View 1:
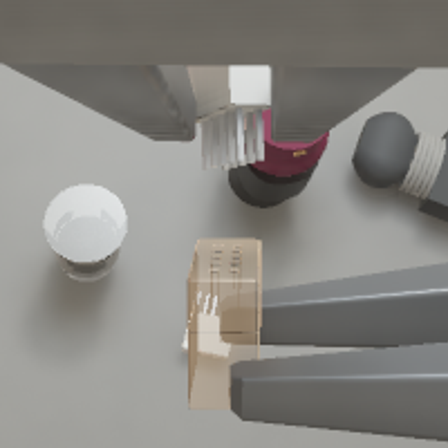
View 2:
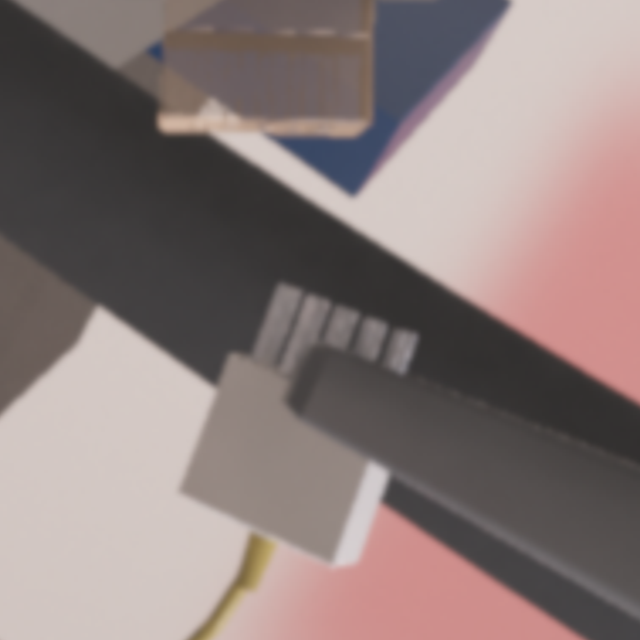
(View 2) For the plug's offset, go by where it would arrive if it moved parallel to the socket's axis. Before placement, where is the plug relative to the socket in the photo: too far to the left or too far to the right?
It's too far to the right.

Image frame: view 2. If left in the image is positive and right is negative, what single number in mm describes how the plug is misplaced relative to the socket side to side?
-10 mm

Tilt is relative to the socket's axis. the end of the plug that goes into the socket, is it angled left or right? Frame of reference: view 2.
right

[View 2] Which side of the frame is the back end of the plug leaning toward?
Left

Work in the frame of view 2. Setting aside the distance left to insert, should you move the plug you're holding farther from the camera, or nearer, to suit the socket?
Farther

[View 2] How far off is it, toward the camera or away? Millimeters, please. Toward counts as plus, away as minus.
+1 mm
